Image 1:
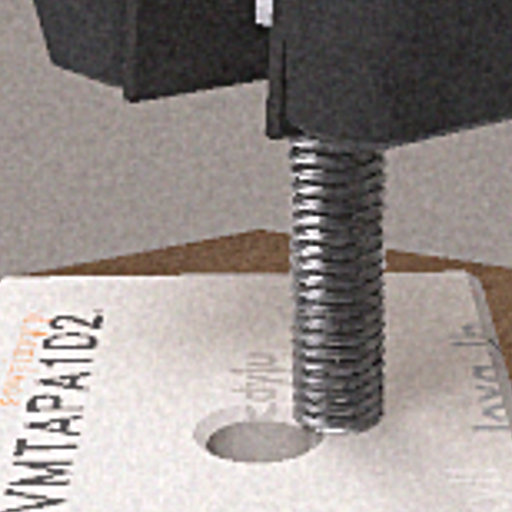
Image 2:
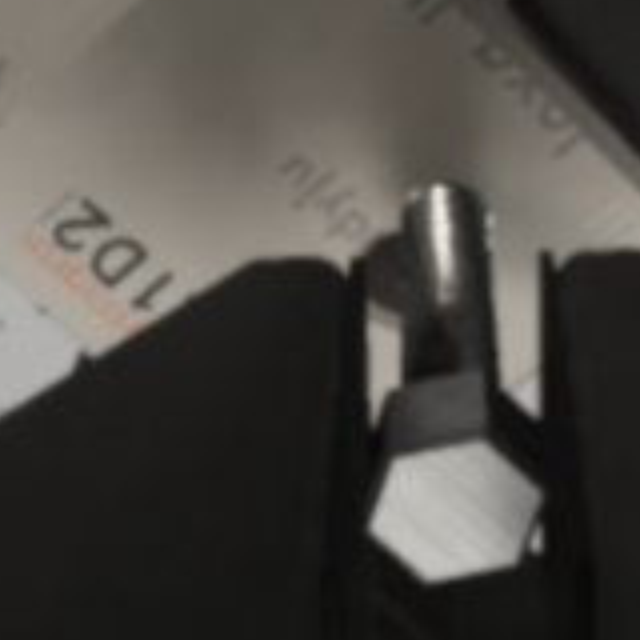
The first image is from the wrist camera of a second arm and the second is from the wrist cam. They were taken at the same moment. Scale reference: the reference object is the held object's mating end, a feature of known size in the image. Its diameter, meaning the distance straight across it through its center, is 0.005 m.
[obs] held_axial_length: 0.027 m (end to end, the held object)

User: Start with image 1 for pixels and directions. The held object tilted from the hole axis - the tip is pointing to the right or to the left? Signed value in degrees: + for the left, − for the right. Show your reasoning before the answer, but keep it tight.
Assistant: Tip at (338, 414)
10 mm back along its center line: (337, 239)
If it were straight, that would be at (338, 237)
The difference has a component of 1.3 px to the left
At about 19.77 px/mm, that's 1.3 / 19.77 = 0.1 mm
Its rear end leans asin(0.1 / 10) = 1° that way, so its tip points to the right
Final answer: -1
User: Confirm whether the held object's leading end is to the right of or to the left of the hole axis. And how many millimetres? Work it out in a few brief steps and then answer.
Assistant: Tip at (338, 414), hole at (258, 432)
Gap along the axis ≈ 0.2 mm
Pushed straight in, it lands at (338, 418)
Its miss has a component of 79.4 px to the right
Scale that way ≈ 19.1 px/mm
Offset = 79.4 / 19.1 = 4.2 mm
Final answer: Right, 4.2 mm
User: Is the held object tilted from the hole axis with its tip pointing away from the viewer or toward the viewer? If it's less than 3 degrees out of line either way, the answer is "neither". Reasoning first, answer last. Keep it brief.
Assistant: If it were straight, the held object would be seen about 63° from end-on
It's seen about 62° from end-on
Its rear end leans 63 - 62 = 1° toward the viewer, so its tip points away from the viewer
Final answer: neither
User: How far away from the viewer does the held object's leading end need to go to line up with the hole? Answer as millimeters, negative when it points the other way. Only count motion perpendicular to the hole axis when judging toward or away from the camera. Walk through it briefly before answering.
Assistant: Image 1: tip at (338, 414), hole at (258, 432)
Image 2: tip at (444, 217), hole at (408, 279)
Let g be the gap along the axis, d the offset away from image 1's camera, and s the offset to the right in image 1
s ≈ 4.2 mm
In image 1 it looks 0.9 mm out along the axis: 0.89 g + 0.45 d - 0.01 s = 0.9
In image 2 it looks -3.4 mm out along the axis: 0.49 g - 0.64 d - 0.59 s = -3.4
Solving: g = 0.2 mm, d = 1.6 mm
Final answer: -1.6
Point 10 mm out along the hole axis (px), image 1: (256, 253)
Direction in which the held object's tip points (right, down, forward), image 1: [0.02, 0.92, 0.40]
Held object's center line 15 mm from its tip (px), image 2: (450, 366)
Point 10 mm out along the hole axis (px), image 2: (406, 373)
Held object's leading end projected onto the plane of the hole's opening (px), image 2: (444, 216)
